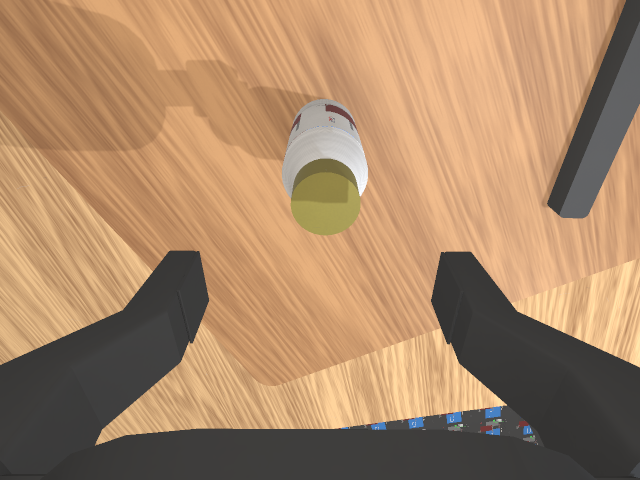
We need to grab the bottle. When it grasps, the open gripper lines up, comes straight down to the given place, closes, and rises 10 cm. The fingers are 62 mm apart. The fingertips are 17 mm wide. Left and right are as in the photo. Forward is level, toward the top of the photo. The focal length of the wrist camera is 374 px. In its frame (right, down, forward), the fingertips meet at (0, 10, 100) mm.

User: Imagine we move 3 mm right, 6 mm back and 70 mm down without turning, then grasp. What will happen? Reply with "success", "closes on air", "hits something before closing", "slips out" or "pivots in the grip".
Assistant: success

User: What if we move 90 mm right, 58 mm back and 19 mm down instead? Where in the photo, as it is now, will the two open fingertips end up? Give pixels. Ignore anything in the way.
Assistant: (471, 363) and (628, 364)

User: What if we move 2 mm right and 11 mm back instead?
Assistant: (216, 307) and (434, 308)
